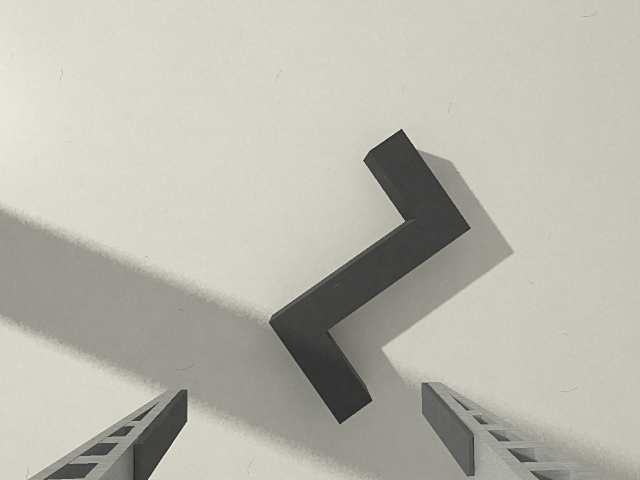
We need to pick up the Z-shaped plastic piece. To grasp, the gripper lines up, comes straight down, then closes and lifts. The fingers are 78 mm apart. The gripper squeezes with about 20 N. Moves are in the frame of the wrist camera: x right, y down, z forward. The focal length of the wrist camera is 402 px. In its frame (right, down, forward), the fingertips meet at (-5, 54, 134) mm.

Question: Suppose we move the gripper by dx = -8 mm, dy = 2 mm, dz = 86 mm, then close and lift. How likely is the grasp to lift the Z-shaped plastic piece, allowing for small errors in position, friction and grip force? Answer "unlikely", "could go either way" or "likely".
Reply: could go either way
